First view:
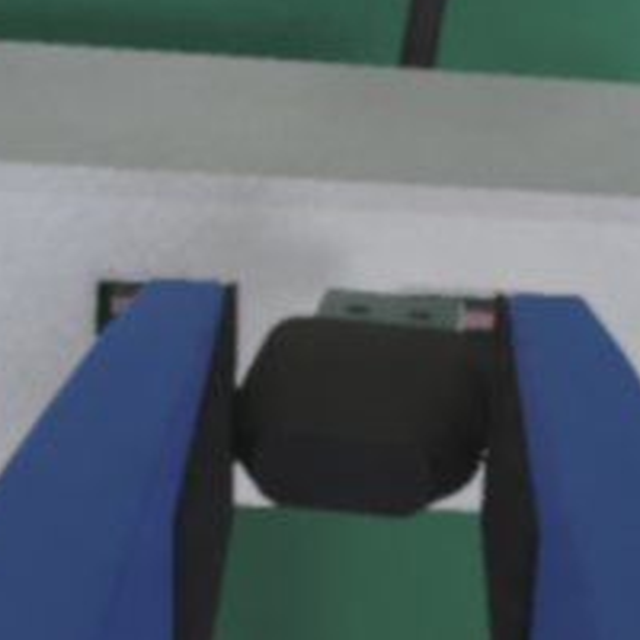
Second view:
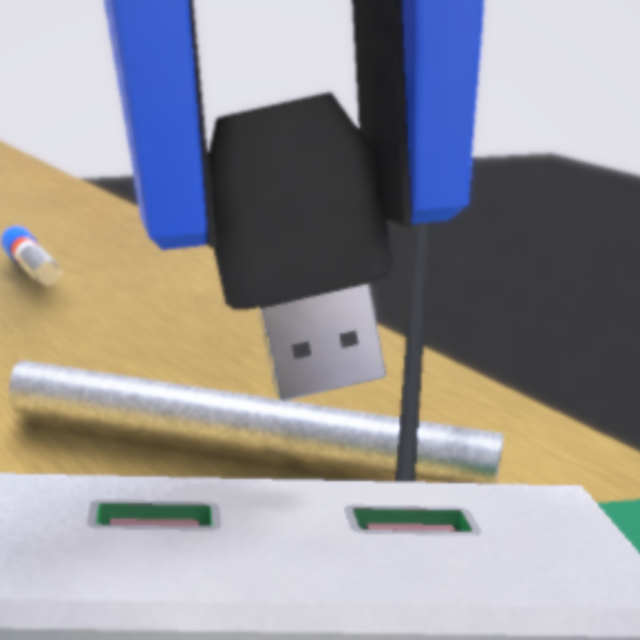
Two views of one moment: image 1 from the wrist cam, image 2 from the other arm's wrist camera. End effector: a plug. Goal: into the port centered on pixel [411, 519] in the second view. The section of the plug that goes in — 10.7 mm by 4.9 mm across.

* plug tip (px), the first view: (393,322)
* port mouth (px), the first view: (463,324)
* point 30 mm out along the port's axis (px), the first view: (531,531)
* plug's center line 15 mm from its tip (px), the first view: (367,398)
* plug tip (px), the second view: (330,385)
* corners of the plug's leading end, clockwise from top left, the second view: (274,393), (377,369), (387,377), (281,402)
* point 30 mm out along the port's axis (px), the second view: (443,211)
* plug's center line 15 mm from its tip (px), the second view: (299,235)
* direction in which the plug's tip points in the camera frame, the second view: [0.21, 0.95, 0.24]
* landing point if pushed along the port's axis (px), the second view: (321,494)
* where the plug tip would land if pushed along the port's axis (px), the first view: (376,255)
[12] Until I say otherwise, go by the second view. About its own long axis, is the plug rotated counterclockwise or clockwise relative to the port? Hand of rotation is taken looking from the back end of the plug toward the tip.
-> counterclockwise
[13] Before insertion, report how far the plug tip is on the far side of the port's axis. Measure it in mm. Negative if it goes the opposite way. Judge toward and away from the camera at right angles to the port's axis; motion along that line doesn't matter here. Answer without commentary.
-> +4.4
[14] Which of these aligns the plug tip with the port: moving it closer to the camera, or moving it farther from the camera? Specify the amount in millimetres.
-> 4.4 mm closer
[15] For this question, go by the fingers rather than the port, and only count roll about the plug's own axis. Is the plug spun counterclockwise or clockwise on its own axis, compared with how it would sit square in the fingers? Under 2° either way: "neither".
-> neither
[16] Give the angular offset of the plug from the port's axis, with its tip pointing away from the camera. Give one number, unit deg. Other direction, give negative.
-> -4.2
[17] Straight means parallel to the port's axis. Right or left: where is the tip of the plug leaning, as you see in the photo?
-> right
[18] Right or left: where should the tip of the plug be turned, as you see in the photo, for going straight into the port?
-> left
